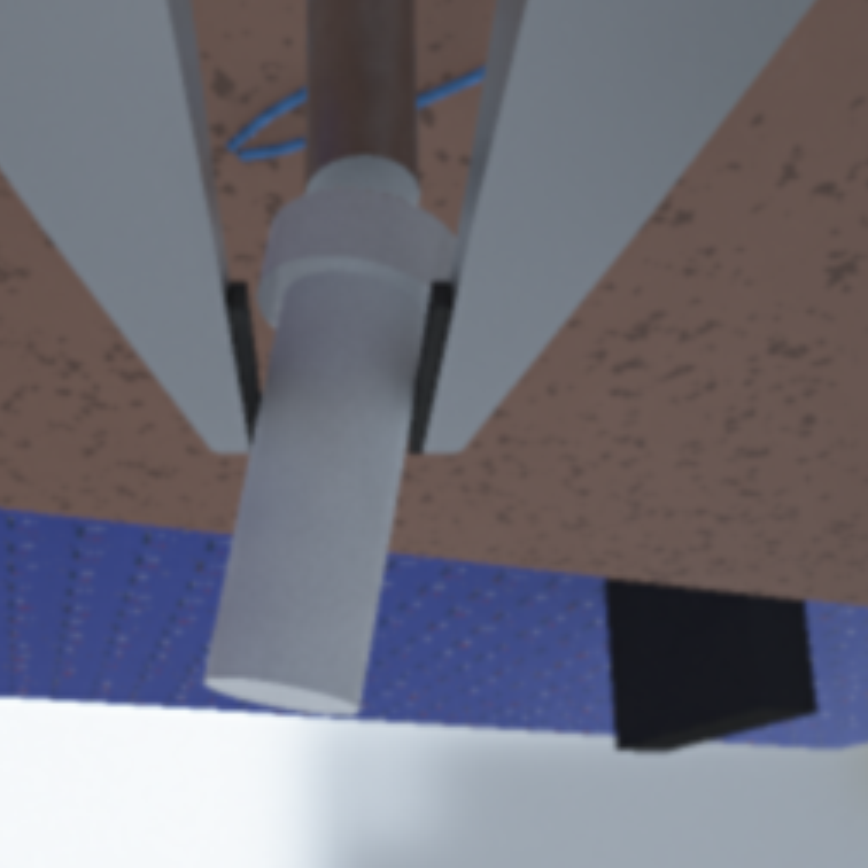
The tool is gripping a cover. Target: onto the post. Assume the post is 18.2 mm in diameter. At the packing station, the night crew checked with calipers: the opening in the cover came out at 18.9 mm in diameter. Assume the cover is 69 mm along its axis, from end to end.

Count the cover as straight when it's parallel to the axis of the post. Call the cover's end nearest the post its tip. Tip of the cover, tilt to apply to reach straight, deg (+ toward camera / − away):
-3.8°

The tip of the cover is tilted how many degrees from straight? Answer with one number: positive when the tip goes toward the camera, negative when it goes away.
+3.8°

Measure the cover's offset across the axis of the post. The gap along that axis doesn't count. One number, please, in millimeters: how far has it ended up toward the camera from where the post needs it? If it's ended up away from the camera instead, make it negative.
+5.8 mm

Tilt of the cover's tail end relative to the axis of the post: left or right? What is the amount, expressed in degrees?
10.5° left

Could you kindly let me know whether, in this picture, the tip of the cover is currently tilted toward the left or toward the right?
The tip is tilted toward the right.

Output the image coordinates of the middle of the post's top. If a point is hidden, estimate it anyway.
(362, 198)

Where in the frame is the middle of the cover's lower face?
(366, 252)

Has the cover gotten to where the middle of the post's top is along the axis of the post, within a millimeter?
no

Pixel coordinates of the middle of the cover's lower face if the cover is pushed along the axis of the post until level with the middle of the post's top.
(365, 171)

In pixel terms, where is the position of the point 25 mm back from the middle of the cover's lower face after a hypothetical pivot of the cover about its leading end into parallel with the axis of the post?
(368, 403)

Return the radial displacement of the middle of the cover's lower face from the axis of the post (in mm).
5.8
